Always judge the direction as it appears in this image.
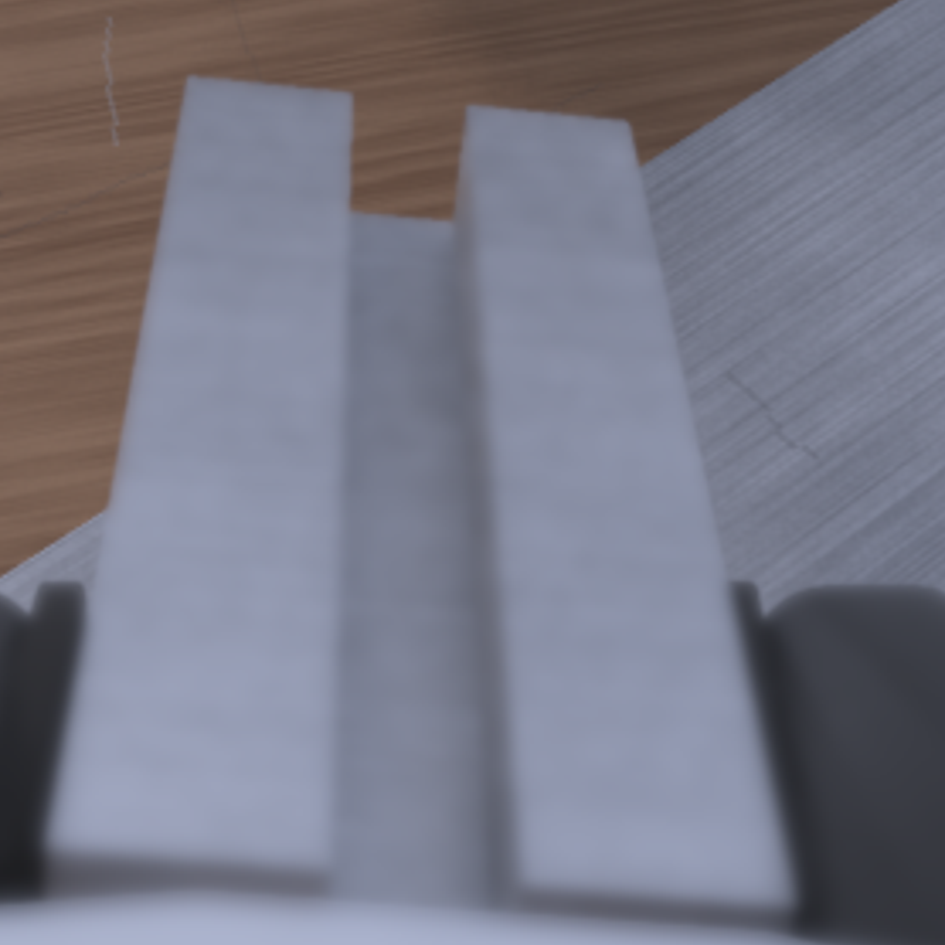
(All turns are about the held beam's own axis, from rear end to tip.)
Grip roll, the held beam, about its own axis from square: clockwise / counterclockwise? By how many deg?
7° clockwise

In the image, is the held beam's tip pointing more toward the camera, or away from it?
Away

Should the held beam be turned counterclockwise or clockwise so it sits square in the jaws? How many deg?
7° counterclockwise
